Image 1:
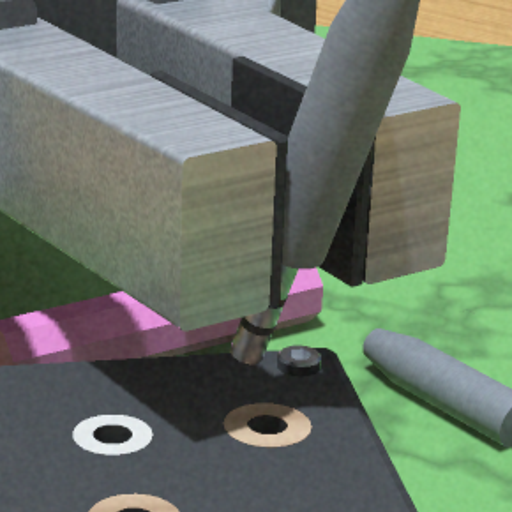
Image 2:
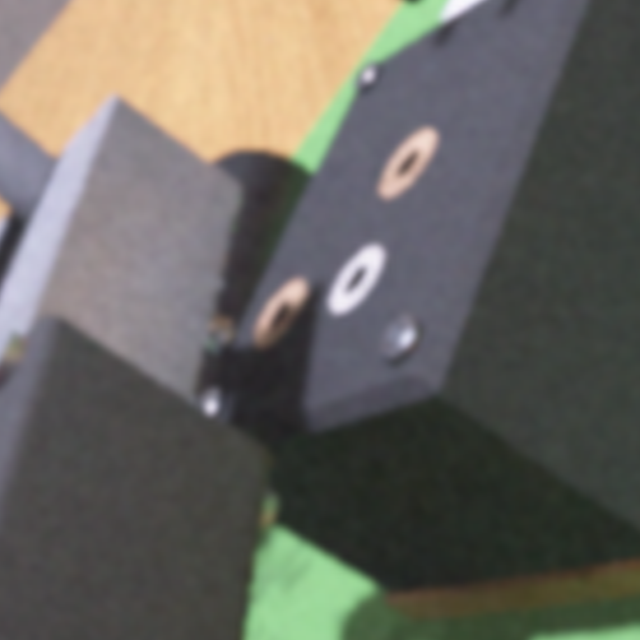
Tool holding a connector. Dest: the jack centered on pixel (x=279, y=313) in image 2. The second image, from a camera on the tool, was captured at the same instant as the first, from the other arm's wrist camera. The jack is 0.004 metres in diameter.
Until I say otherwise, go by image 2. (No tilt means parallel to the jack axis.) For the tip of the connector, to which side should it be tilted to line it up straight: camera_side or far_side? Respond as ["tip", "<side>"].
["tip", "far_side"]
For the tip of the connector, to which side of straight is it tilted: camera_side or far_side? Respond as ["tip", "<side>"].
["tip", "camera_side"]
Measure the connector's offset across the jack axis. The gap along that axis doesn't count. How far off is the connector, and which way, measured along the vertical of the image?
5.9 mm toward the bottom
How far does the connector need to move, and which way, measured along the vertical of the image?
5.9 mm toward the top
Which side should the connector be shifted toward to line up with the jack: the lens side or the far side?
the far side
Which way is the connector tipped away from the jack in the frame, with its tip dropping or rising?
dropping
